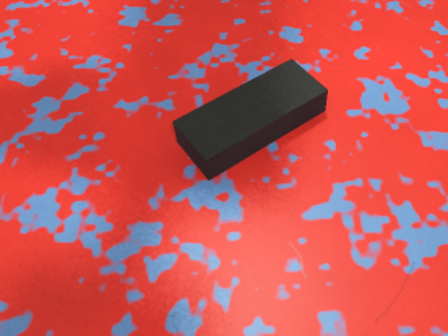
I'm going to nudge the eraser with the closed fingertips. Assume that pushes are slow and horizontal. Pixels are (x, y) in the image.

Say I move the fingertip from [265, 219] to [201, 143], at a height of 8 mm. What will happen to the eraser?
It slides, and turns clockwise by about 30° (seen from above).
